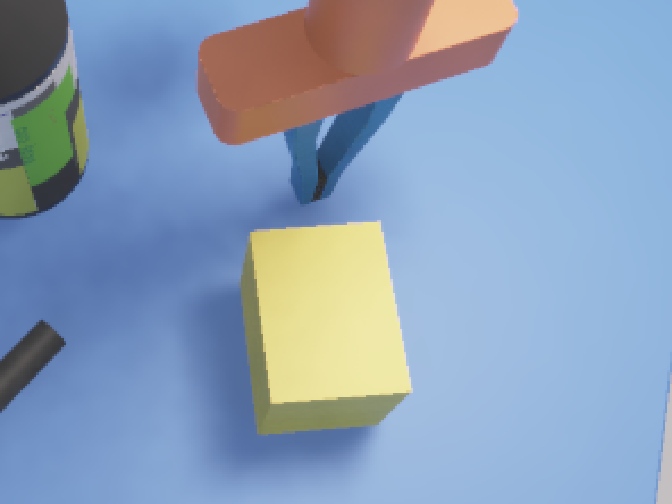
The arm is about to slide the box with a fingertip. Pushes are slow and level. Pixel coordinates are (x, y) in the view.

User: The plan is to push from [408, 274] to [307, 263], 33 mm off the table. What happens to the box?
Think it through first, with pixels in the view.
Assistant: In the view, it goes mostly left.
The center of mass is at [316, 331].
The push's line passes above the center of mass.
Pushing left, above the center of mass, turns it counterclockwise.
Answer: It slides, and turns counterclockwise by about 40° (seen from above).
